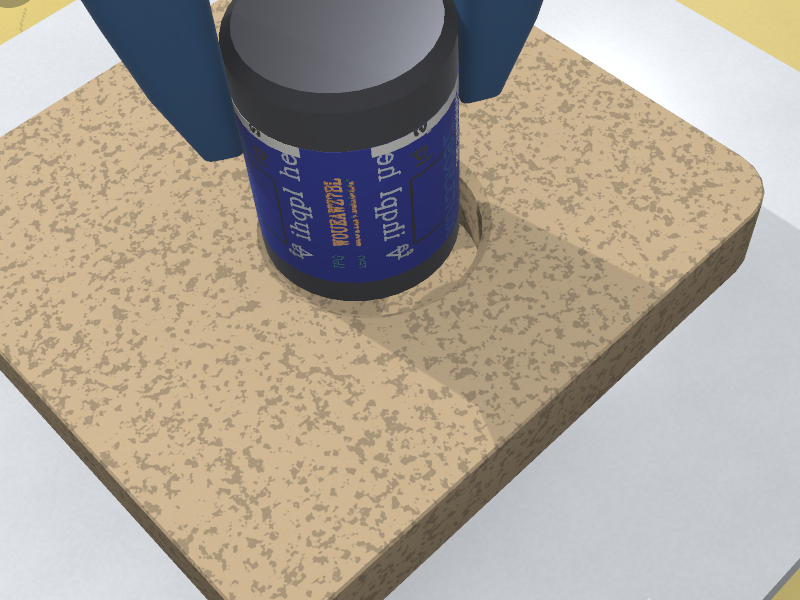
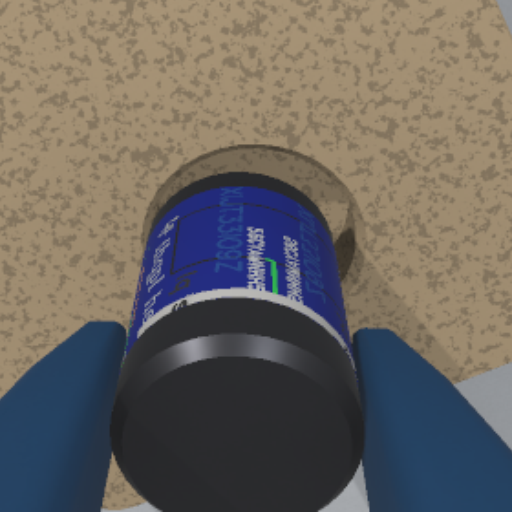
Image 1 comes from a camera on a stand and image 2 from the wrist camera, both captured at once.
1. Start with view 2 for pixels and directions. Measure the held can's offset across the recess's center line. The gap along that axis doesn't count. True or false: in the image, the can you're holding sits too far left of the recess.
True
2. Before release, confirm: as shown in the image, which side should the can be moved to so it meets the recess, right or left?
Right
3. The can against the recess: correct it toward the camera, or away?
toward the camera
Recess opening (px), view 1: (373, 220)
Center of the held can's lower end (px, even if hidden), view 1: (361, 227)
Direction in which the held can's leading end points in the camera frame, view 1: [0.05, 0.57, 0.82]
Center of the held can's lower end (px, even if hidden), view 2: (240, 249)
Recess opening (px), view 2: (253, 245)
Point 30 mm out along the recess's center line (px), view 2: (254, 348)
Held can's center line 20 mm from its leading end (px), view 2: (238, 314)
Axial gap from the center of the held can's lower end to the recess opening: 0.0002 m
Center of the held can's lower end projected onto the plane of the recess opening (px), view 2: (240, 249)
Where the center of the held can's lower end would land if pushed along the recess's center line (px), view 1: (361, 228)
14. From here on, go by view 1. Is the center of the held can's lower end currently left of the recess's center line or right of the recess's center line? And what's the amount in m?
0.0024 m left
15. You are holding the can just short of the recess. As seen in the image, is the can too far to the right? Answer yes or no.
No
